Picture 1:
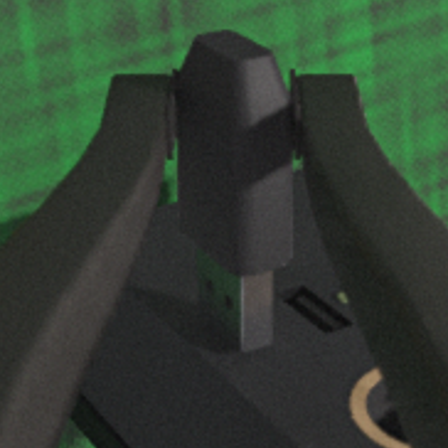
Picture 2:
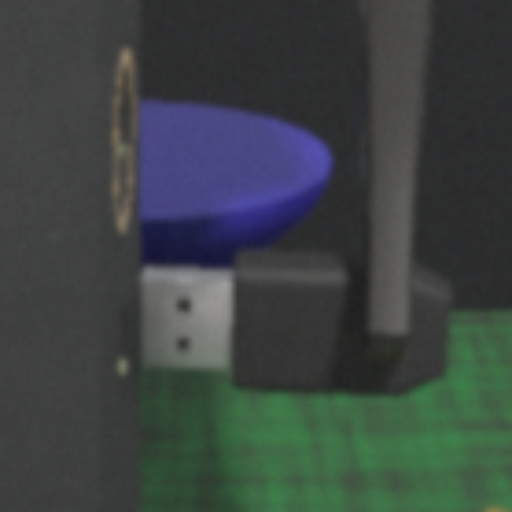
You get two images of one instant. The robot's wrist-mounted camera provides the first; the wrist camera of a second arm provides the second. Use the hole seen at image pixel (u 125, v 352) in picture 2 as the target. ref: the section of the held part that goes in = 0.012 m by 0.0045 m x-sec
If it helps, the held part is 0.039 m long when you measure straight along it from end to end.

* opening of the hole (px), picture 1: (314,308)
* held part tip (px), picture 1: (234,328)
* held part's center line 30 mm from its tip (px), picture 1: (233,115)
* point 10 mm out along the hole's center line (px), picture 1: (315,242)
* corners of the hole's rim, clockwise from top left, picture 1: (274,294), (303,285), (355,324), (325,334)
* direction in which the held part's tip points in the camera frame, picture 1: [0.00, 0.96, 0.26]
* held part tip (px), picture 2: (141,316)
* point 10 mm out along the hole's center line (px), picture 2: (205,354)
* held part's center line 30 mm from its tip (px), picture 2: (374,326)
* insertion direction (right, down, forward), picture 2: [-1.00, -0.03, 0.06]
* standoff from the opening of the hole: 1 mm
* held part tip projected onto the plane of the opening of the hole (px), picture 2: (135,316)
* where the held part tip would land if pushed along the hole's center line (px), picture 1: (234,334)
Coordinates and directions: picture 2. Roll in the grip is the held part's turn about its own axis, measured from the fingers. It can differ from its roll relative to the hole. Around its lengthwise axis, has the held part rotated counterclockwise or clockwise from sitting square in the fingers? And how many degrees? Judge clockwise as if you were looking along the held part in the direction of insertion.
counterclockwise, 31 degrees
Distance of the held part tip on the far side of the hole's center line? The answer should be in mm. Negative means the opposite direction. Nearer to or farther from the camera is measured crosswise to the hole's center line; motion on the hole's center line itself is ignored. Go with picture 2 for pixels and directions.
+12
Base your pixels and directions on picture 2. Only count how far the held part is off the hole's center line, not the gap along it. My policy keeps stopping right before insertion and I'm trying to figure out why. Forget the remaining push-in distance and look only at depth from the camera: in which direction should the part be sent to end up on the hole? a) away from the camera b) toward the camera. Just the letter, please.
b
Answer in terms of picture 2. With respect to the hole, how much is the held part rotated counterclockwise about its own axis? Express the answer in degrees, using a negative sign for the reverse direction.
-1
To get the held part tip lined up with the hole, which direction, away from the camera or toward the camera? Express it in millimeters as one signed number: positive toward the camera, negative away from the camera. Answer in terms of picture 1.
-7
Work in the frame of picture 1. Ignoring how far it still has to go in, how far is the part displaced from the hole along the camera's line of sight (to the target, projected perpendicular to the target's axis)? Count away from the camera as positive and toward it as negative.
-7 mm
